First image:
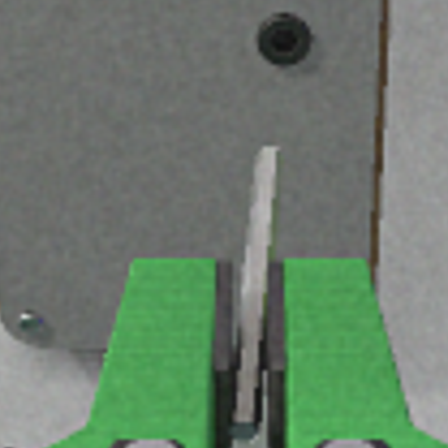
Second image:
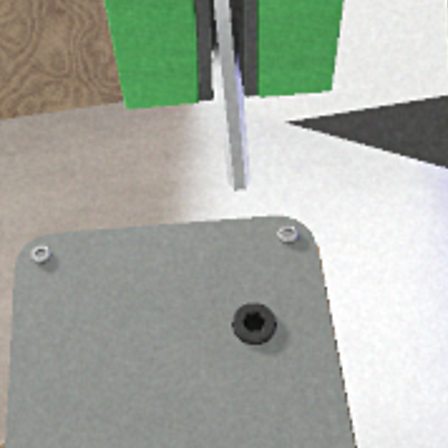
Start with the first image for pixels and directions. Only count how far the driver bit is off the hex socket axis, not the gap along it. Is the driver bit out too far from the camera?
No

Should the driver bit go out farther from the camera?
Yes

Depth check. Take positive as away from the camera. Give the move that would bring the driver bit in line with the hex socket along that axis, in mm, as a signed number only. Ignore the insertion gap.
+1.7

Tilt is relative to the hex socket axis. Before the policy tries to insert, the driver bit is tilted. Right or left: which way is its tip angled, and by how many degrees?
Right, 4 degrees

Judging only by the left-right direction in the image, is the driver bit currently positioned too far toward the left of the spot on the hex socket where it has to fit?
Yes

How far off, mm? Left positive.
2.5 mm

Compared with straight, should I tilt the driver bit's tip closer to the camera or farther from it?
Farther from the camera.

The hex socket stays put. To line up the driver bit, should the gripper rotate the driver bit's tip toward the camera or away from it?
Rotate the tip 8° away from the camera.

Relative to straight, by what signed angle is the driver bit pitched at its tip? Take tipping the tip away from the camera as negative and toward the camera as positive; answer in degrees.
+8°
